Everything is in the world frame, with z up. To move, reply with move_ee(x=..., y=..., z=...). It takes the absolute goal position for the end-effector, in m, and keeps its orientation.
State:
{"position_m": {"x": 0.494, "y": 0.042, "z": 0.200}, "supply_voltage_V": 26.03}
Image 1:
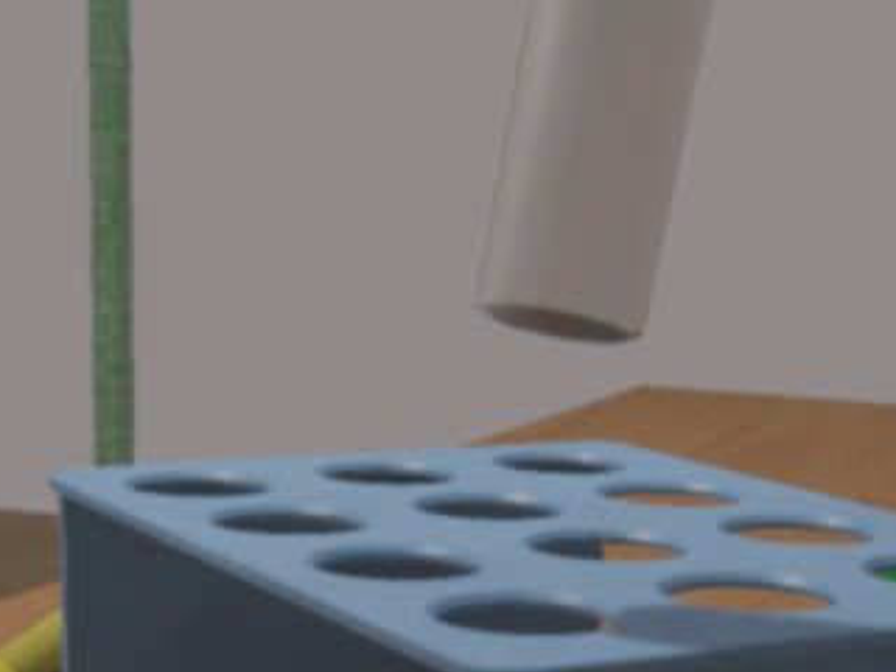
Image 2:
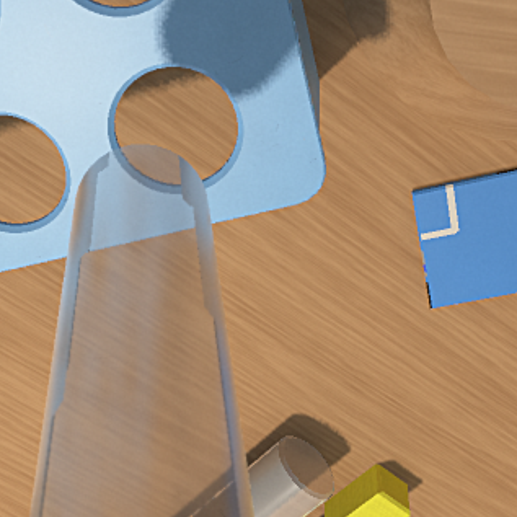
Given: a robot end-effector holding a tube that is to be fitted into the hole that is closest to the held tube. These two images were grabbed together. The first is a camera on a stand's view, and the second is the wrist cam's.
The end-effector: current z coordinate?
0.200
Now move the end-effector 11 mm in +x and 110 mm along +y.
move_ee(x=0.505, y=0.152, z=0.200)
